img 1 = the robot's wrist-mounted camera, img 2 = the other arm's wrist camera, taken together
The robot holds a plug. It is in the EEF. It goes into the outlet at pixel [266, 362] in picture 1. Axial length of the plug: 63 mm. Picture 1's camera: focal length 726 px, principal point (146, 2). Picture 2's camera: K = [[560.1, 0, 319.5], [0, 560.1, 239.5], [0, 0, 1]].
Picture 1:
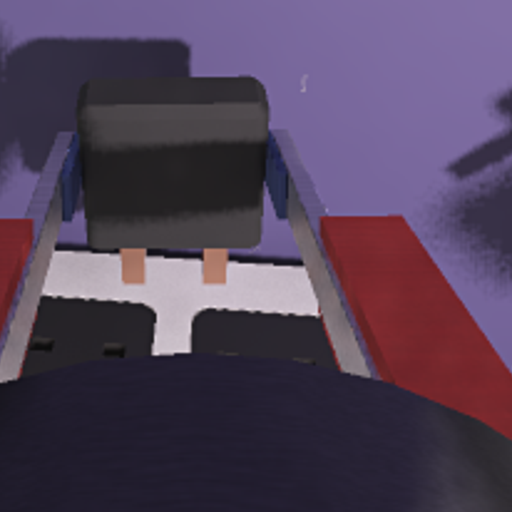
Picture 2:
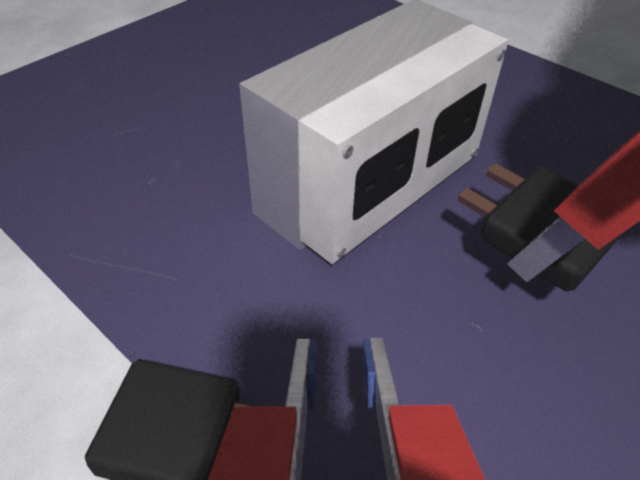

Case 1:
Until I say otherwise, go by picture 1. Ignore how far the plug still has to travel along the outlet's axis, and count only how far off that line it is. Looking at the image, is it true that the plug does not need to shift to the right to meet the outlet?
No
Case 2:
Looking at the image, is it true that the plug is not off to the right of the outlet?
Yes
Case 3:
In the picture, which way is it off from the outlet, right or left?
left
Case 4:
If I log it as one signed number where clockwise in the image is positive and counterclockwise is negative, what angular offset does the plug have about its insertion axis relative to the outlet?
-5.5°
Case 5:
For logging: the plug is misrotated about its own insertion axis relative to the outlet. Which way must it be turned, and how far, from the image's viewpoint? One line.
clockwise 5.5 degrees
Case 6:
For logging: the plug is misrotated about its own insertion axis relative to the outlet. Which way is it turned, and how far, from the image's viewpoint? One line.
counterclockwise 5.5 degrees
